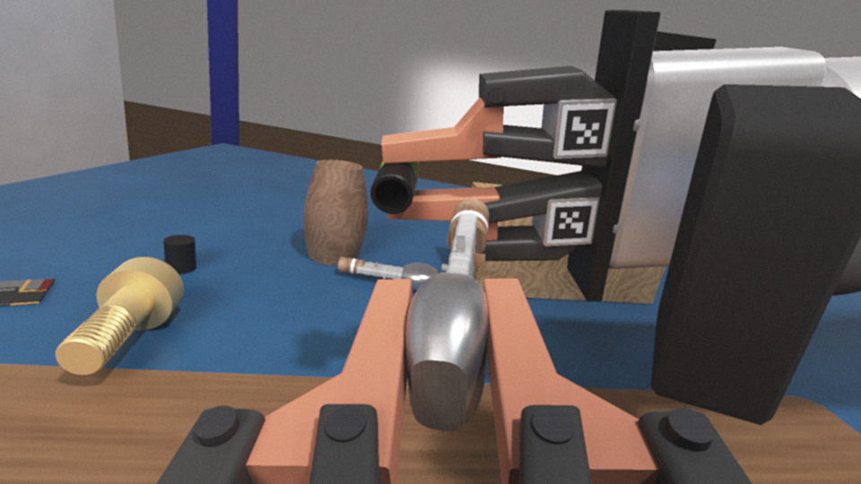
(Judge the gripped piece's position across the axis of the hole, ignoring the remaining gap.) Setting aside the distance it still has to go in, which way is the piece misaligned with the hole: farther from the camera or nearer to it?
Nearer

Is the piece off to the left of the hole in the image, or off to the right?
It's off to the right.

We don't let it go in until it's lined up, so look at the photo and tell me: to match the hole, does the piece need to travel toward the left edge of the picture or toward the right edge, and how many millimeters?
Toward the left edge, 23 mm

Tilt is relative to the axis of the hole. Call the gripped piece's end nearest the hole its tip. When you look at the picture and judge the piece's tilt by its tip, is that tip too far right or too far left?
The tip is too far right.

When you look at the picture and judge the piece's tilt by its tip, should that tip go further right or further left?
The tip should go further left.
